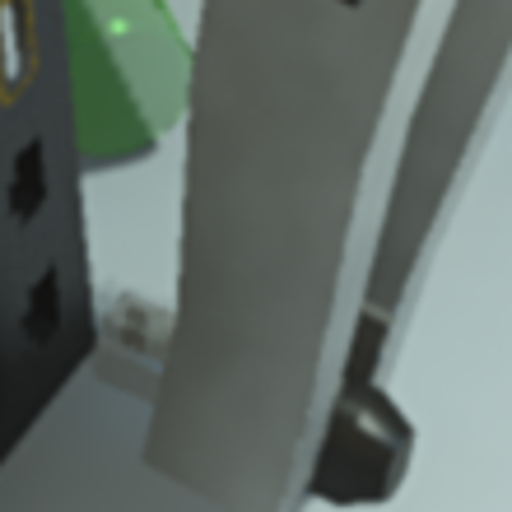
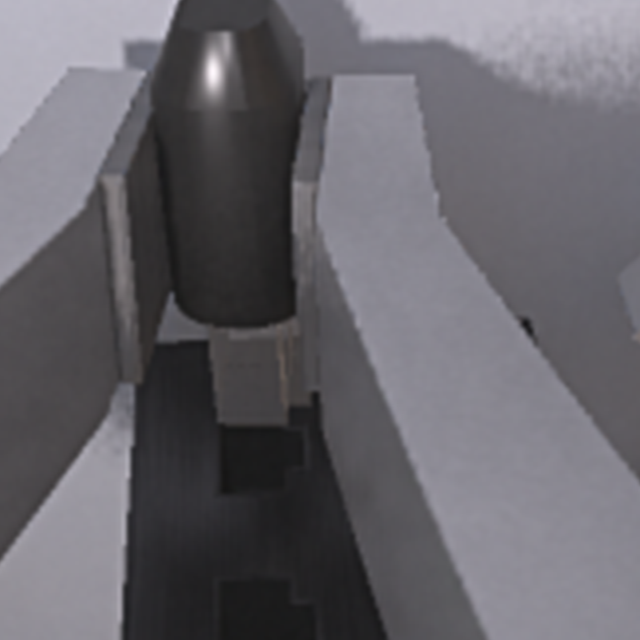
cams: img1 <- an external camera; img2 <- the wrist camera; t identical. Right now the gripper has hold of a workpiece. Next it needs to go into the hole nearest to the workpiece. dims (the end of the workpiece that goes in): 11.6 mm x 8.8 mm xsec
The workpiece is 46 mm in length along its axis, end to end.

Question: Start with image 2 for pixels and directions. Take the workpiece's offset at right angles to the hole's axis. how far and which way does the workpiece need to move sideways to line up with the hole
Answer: 1.5 mm left

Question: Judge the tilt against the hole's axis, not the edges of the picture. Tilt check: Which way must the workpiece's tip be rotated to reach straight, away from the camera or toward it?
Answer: The tip must be rotated 9° away from the camera.

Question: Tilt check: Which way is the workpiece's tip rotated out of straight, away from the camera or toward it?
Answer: The tip is rotated 9° toward the camera.

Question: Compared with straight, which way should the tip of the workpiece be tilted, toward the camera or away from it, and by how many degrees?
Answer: Away from the camera, 9°

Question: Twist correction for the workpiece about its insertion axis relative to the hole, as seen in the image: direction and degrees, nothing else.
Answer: counterclockwise 6°

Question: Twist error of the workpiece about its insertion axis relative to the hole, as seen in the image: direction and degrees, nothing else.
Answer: clockwise 6°

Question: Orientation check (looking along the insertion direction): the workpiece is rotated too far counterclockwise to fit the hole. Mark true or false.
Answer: False
